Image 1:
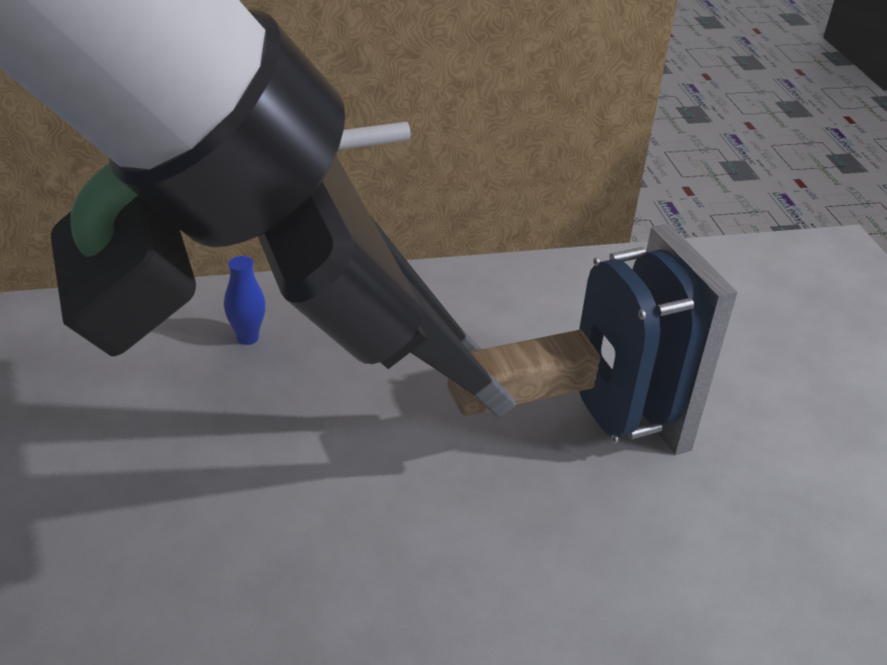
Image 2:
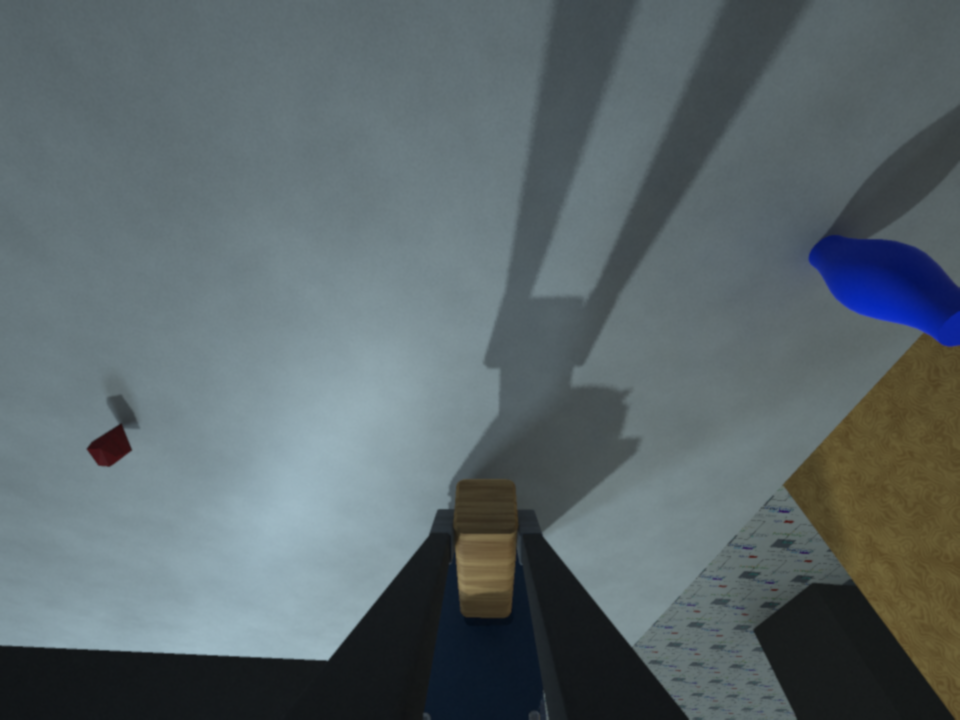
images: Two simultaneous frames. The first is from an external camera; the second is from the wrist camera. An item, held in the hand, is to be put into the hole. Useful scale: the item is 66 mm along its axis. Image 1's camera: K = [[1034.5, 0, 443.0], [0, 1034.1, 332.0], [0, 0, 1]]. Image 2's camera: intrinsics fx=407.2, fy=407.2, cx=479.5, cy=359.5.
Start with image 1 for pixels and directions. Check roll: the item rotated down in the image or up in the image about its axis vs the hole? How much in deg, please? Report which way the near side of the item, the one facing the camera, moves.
Down, 1°
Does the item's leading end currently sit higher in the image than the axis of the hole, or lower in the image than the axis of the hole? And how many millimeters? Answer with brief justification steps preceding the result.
Tip at (587, 358), hole at (600, 353)
Gap along the axis ≈ 7.6 mm
Pushed straight in, it lands at (602, 354)
Its miss has a component of 1.2 px down in the image
Scale that way ≈ 2.12 px/mm
Offset = 1.2 / 2.12 = 0.6 mm
Answer: Lower, 0.6 mm
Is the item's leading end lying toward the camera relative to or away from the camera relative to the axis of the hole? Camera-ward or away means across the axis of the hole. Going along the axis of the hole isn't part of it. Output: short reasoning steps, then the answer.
Image 1: tip at (587, 358), hole at (600, 353)
Image 2: tip at (485, 591), hole at (488, 598)
Let g be the gap along the axis, d the offset away from image 1's camera, and s the offset downward in image 1
s ≈ 0.6 mm
In image 1 it looks 6.4 mm out along the axis: 0.89 g + 0.45 d = 6.4
In image 2 it looks -1.0 mm across the axis (right is positive): 0.71 d - 0.71 s = -1.0
Solving: g = 7.6 mm, d = -0.8 mm
Answer: Toward
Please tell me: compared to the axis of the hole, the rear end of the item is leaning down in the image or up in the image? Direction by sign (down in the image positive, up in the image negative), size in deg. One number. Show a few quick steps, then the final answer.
Tip at (587, 358)
50 mm back along its center line: (490, 379)
If it were straight, that would be at (490, 381)
The difference has a component of 2.4 px up in the image
At about 2.2 px/mm, that's 2.4 / 2.2 = 1.1 mm
Its rear end leans asin(1.1 / 50) = 1° that way, so its tip points down in the image
Answer: -1
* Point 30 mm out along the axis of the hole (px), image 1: (544, 367)
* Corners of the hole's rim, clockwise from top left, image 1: (593, 321), (616, 350), (608, 386), (586, 357)
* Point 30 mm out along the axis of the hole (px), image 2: (487, 565)
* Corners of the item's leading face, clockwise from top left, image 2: (464, 569), (506, 569), (508, 615), (462, 615)
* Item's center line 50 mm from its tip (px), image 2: (485, 529)
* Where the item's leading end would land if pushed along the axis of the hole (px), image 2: (486, 599)
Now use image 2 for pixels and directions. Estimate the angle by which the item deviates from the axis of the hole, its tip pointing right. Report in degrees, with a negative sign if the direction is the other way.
-1
